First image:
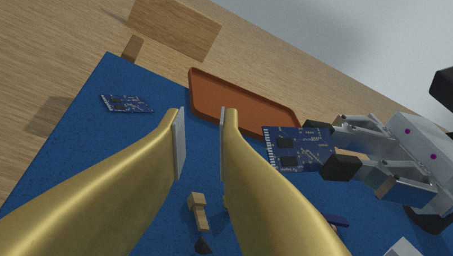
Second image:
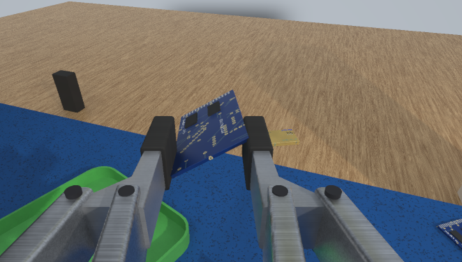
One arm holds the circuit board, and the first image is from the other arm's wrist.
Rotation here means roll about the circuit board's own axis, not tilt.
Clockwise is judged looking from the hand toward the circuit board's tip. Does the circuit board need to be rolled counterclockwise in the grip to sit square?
No

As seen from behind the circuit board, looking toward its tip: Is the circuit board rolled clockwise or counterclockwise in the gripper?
Counterclockwise

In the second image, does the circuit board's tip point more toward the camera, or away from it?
Away

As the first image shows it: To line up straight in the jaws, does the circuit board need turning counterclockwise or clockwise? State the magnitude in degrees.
Counterclockwise, 28 degrees

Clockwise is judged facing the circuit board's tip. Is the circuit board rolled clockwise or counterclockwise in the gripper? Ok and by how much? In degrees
Clockwise, 28 degrees
